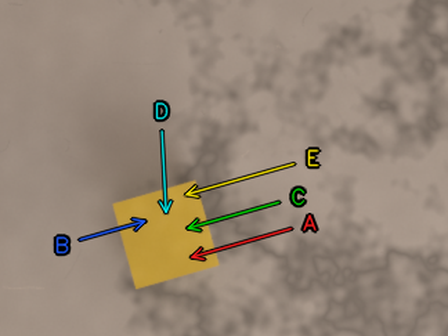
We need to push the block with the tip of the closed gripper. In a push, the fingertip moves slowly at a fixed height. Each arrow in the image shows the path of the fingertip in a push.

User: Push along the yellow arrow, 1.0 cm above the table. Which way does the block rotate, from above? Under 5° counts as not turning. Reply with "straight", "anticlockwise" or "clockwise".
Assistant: anticlockwise
